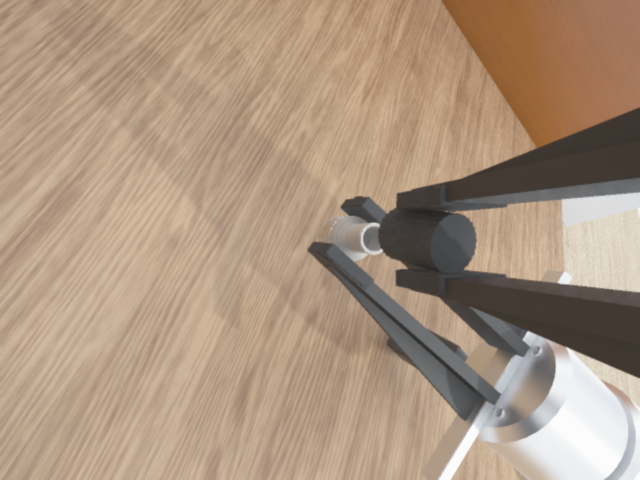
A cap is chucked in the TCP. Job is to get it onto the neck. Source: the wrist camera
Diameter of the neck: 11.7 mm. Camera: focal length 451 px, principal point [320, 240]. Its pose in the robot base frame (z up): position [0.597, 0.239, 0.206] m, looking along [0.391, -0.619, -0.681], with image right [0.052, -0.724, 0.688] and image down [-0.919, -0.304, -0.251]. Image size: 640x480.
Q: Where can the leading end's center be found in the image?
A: [399, 233]
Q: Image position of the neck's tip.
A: [374, 238]
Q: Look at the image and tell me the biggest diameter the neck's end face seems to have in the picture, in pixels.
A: 31 px
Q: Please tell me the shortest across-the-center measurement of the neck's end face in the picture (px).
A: 28 px
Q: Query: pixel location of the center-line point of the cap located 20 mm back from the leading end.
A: [443, 242]
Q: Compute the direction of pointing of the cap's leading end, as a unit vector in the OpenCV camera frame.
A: [-0.46, -0.14, 0.88]
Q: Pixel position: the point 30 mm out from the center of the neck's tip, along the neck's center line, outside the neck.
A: [419, 239]
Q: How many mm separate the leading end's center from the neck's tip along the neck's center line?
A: 21.1 mm
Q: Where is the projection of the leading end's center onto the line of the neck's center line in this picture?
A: [404, 239]
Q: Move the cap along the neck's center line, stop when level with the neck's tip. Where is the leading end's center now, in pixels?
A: [370, 233]
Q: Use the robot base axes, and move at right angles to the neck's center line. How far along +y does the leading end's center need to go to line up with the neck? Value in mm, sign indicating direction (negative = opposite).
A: -2.0
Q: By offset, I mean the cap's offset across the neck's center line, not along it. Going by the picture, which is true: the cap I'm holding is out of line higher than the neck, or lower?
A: higher
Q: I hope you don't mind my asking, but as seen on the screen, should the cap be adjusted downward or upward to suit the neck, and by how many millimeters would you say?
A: Downward, 1.8 mm
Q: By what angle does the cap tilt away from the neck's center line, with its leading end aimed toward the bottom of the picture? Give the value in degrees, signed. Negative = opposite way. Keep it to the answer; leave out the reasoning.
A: -8
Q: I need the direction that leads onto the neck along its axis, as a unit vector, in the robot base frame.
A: [0.36, -0.33, -0.87]
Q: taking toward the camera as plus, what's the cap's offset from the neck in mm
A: +1.6 mm
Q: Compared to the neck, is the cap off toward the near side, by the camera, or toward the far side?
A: Toward the near side, 1.6 mm.
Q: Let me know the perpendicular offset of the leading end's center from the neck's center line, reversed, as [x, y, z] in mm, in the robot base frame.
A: [-1.4, -2.0, 0.2]
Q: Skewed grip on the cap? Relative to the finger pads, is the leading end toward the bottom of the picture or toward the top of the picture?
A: up
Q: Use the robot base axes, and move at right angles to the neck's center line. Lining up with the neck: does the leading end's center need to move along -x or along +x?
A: -x
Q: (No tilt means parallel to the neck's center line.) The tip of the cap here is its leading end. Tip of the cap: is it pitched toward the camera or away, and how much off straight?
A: Toward, 8°
